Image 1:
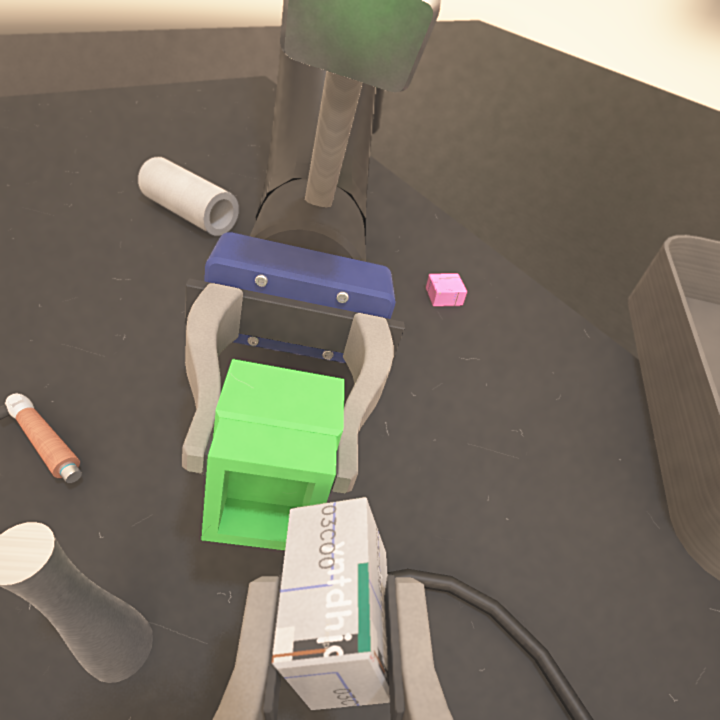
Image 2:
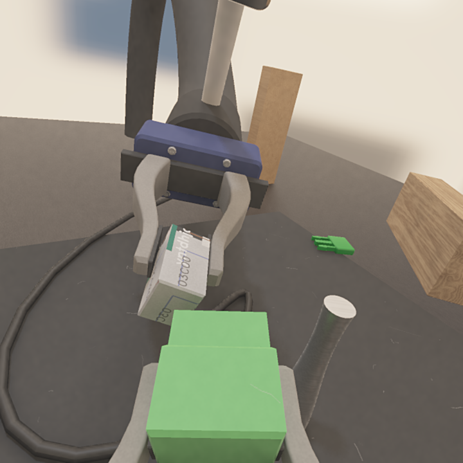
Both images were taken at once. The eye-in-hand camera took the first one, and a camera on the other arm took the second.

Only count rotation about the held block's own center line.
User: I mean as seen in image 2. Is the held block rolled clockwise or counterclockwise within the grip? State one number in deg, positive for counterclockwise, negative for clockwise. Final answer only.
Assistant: -15

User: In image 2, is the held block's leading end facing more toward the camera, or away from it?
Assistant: Toward
